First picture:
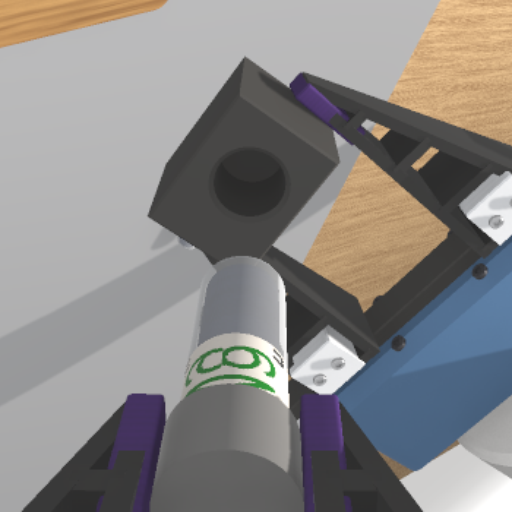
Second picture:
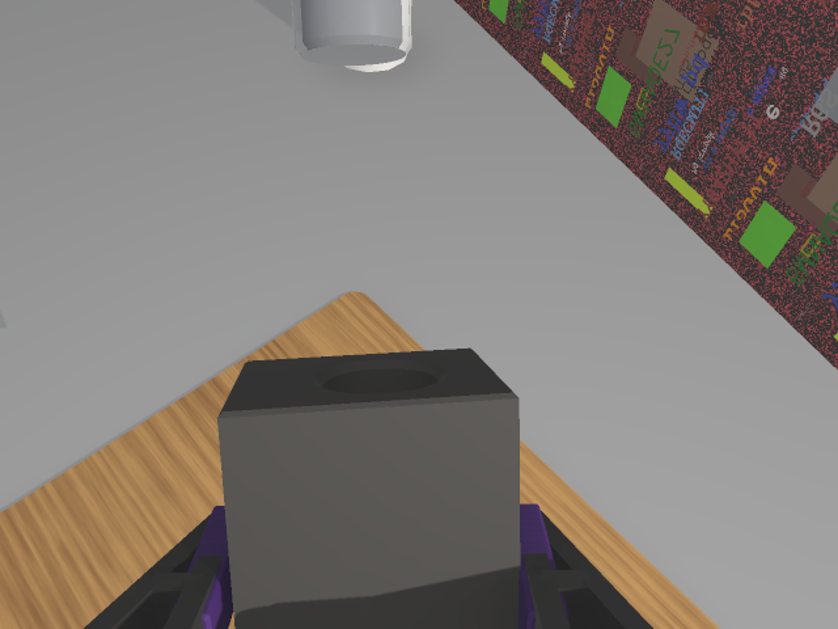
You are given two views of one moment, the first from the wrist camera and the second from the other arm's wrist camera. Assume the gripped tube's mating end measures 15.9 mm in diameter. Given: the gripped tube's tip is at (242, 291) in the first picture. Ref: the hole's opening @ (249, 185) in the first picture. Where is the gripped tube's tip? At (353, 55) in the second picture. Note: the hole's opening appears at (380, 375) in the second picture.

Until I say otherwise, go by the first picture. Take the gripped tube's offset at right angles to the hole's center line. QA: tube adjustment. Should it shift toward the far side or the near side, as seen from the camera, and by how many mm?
Near side, 2.3 mm
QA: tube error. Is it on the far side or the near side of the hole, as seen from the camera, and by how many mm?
Far side, 2.3 mm
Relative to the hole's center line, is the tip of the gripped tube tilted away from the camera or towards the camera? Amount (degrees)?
0°
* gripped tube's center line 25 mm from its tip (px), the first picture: (236, 373)
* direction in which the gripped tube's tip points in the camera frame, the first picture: [0.00, -0.36, 0.93]
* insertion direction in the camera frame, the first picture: [0.00, -0.36, 0.93]
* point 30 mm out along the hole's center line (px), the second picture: (371, 169)
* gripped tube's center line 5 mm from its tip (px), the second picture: (352, 16)
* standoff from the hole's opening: 4.51 cm
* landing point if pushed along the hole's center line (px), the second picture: (368, 378)
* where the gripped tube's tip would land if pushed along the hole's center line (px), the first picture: (249, 194)
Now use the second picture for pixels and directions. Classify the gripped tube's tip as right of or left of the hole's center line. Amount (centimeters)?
0.18 cm left
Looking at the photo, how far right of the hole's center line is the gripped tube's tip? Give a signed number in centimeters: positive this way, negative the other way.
-0.18
